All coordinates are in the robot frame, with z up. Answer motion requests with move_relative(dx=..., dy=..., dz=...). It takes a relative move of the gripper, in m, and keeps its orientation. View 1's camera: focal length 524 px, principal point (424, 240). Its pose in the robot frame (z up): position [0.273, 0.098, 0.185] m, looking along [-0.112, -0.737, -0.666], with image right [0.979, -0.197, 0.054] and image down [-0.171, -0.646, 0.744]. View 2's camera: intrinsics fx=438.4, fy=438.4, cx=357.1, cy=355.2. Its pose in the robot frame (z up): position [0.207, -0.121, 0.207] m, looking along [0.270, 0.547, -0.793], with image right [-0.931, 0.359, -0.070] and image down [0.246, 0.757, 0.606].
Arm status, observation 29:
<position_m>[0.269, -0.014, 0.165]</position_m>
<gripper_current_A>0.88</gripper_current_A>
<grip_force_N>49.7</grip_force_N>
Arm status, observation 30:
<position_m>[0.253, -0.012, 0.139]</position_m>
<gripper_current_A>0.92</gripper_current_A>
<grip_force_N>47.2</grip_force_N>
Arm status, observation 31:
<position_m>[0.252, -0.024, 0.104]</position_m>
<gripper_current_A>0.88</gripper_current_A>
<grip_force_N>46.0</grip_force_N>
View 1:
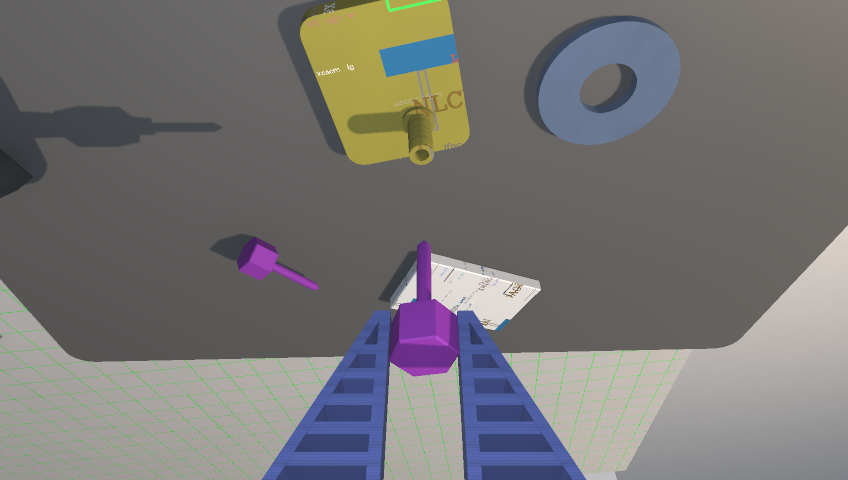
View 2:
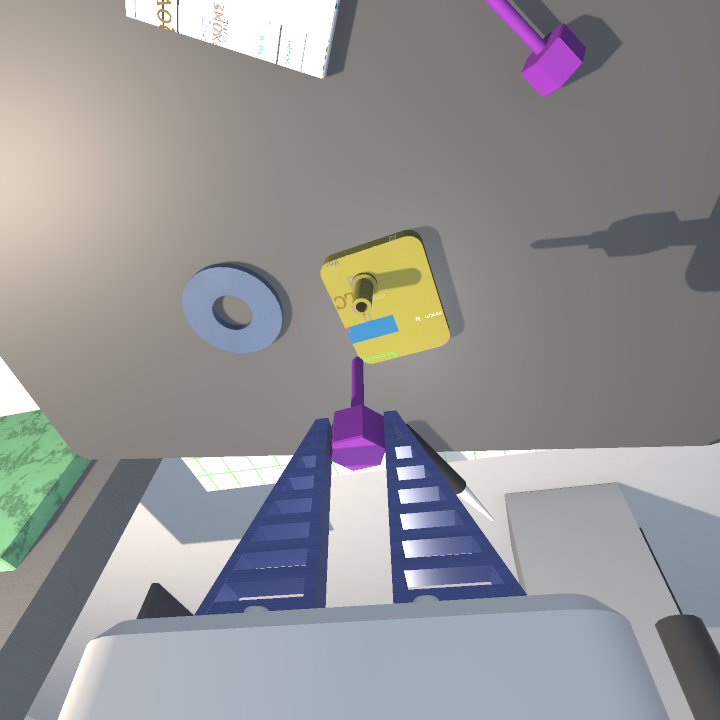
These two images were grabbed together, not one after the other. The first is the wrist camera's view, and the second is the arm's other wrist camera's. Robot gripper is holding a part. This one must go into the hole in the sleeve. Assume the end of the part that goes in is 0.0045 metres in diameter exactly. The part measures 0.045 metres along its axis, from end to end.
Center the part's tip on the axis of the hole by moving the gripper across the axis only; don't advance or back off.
move_relative(dx=0.002, dy=0.002, dz=0.000)

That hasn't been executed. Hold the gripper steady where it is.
move_relative(dx=0.000, dy=0.000, dz=0.000)

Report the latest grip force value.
46.0 N
